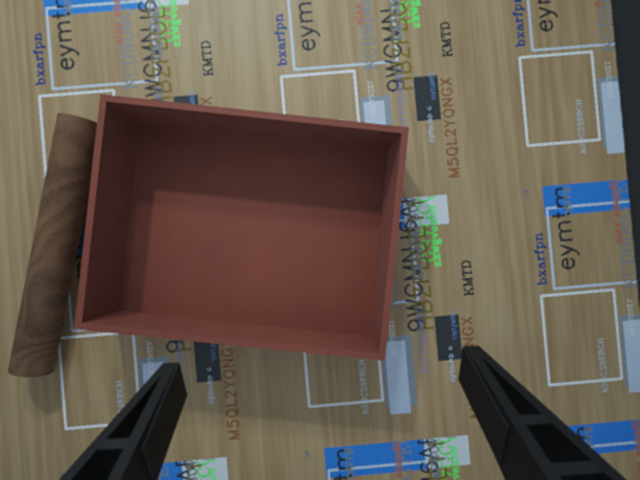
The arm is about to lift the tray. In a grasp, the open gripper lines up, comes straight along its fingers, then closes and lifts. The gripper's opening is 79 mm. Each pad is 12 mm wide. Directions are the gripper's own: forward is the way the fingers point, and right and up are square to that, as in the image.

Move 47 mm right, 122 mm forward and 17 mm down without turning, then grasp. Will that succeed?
No
